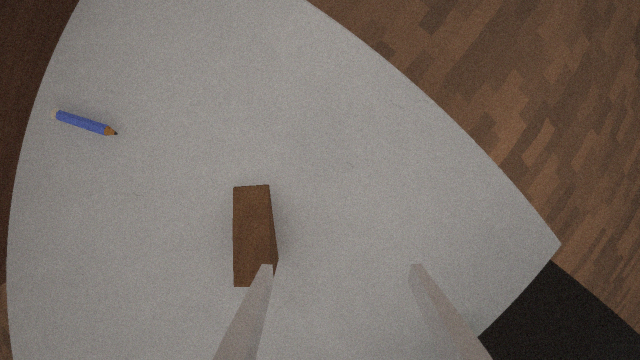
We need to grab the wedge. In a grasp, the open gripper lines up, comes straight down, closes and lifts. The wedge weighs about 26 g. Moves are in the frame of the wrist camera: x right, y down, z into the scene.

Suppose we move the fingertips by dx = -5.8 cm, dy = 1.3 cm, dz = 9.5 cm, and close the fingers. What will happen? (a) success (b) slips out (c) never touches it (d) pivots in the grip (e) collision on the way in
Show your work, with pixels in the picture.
Open fingertips: [218, 248] and [293, 251]
Their height above the table: 2.6 cm
Way in: clear.
The fingers overlap it by 0.8 cm from their tips.
Width at the pads: 2.8 cm
Once gripped, the pads press on it head-on.
Weight: about 26 g
Center of mass: [254, 242], 0.2 cm horizontally from the middle of where it's gripped
The pads can hold that.
Answer: a

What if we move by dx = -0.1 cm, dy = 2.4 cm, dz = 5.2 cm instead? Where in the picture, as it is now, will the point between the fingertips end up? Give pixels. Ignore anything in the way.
[333, 285]

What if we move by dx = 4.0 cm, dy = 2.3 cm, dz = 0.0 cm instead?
[429, 316]
